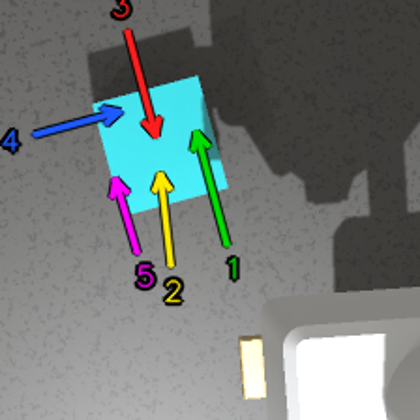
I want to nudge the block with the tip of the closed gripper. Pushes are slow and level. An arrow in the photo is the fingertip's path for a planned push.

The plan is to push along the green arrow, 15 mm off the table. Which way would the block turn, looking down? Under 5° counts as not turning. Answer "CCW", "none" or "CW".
CCW
